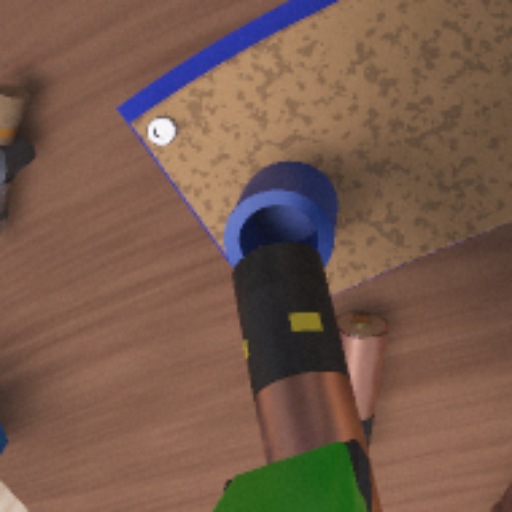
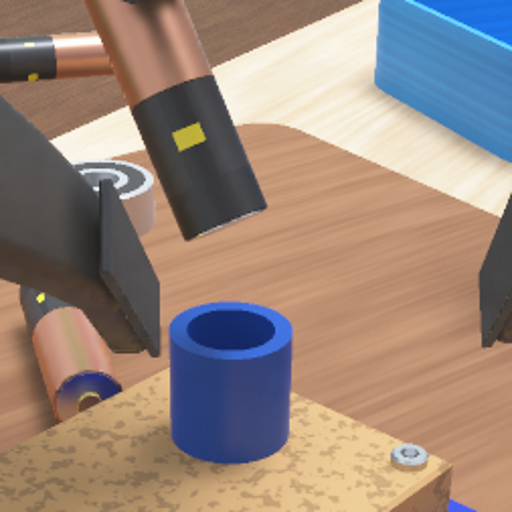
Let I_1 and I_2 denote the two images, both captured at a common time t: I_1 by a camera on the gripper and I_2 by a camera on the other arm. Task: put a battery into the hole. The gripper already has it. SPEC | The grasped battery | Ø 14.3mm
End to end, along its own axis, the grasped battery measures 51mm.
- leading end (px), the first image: (276, 267)
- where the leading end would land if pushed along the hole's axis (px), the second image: (226, 343)
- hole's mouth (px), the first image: (278, 241)

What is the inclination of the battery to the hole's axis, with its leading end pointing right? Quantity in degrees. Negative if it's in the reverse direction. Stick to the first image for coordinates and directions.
-22
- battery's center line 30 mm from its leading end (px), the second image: (152, 45)

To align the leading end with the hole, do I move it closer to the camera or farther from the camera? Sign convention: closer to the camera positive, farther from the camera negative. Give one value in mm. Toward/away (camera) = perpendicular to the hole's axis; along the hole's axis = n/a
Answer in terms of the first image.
-4.9
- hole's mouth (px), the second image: (231, 329)

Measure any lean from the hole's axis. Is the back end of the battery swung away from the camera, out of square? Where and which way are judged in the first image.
Yes
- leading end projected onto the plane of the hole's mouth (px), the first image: (290, 220)
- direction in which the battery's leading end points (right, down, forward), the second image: [0.38, 0.92, 0.11]
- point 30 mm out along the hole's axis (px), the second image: (232, 160)
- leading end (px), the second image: (227, 226)

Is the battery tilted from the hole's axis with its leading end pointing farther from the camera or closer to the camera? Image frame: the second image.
closer

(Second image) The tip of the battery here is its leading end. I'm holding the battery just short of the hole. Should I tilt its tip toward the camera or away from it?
Away from the camera.

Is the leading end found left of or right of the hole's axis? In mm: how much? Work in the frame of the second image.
left, 0.8 mm

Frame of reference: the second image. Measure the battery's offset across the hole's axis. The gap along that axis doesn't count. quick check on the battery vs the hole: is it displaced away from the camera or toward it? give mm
toward the camera, 4.9 mm
